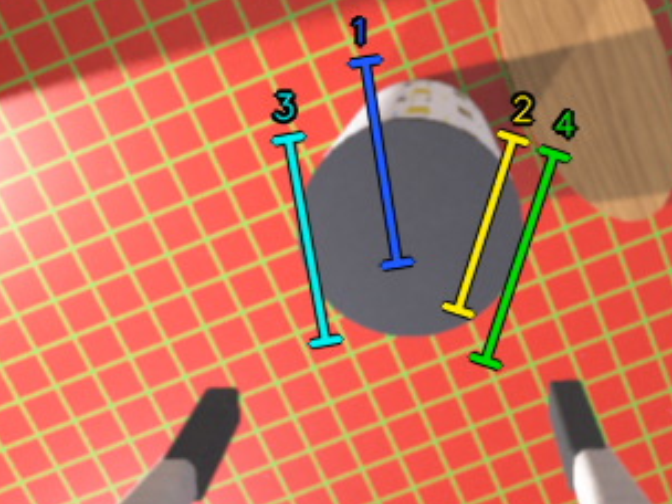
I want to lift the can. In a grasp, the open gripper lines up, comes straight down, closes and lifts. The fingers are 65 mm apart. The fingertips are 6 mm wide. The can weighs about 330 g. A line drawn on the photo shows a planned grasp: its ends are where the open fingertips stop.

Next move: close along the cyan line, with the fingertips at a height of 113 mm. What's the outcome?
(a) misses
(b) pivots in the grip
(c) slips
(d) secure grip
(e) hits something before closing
c
